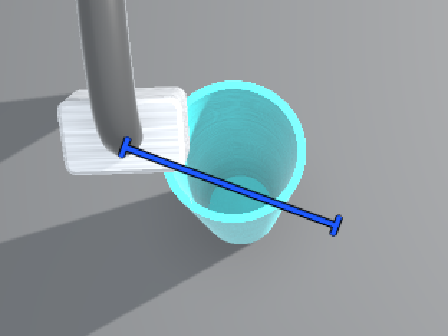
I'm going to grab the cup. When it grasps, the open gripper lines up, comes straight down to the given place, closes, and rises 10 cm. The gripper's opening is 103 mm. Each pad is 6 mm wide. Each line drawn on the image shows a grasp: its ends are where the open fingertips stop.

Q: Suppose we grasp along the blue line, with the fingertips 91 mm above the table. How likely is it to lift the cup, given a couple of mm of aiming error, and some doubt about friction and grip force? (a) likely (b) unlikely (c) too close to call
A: a
